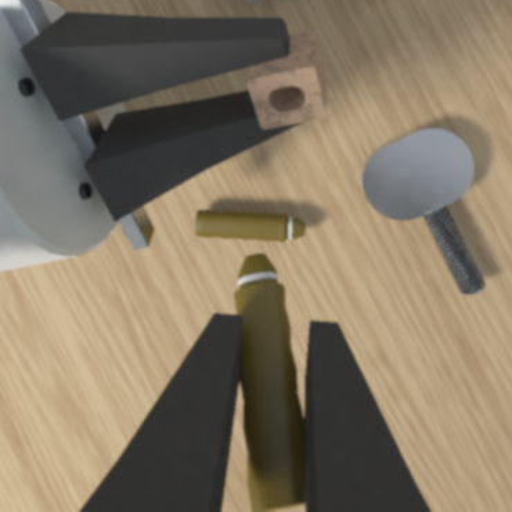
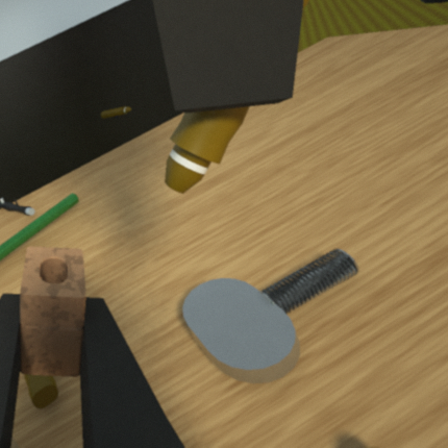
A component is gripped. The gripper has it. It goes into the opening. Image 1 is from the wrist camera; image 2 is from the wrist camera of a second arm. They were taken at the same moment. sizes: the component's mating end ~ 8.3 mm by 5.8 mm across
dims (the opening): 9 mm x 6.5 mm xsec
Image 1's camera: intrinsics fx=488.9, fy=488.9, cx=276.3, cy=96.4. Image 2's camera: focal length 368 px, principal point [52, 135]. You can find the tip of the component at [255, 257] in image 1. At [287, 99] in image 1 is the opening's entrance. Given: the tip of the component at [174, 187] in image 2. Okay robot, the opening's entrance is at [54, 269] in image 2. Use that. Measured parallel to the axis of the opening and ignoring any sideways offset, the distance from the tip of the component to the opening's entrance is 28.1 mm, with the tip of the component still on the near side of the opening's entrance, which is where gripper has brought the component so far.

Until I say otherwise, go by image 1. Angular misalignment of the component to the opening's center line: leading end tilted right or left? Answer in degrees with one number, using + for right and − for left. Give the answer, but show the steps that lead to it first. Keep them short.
Leading end at [255, 257]
30 mm back along its center line: [273, 422]
If it were straight, that would be at [235, 401]
The difference has a component of 41.8 px right
At about 6.03 px/mm, that's 41.8 / 6.03 = 6.9 mm
Its rear end leans asin(6.9 / 30) = 13° that way, so its leading end points left
Answer: -13
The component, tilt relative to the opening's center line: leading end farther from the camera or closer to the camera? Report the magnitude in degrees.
closer, 18°
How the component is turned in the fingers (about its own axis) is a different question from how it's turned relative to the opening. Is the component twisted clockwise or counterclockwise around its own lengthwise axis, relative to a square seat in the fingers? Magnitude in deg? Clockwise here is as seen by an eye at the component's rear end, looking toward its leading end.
counterclockwise, 11°
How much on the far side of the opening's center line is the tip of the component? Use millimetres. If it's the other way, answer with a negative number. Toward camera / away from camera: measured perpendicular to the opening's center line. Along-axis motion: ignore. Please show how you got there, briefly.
Image 1: leading end at [255, 257], opening at [287, 99]
Image 2: leading end at [174, 187], opening at [54, 269]
Let g be the gap along the axis, d the offset away from image 1's camera, and s the offset to the right in image 1
s ≈ -2.6 mm
In image 1 it looks 34.2 mm out along the axis: 0.49 g + 0.87 d + 0.02 s = 34.2
In image 2 it looks 14.8 mm out along the axis: 0.77 g - 0.23 d + 0.59 s = 14.8
Solving: g = 28.2 mm, d = 23.5 mm
Answer: 23.5
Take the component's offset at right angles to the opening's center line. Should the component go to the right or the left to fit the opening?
It should go to the right.
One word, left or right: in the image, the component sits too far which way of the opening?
left
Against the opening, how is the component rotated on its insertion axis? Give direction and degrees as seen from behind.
Clockwise 5°
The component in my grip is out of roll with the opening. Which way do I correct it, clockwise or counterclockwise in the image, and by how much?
Counterclockwise, by 5°.
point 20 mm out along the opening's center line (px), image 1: [282, 146]
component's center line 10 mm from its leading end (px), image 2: [200, 137]
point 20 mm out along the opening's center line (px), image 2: [56, 193]
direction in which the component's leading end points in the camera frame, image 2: [-0.39, 0.90, 0.21]
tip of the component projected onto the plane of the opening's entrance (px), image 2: [154, 310]
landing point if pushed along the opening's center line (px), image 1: [267, 175]
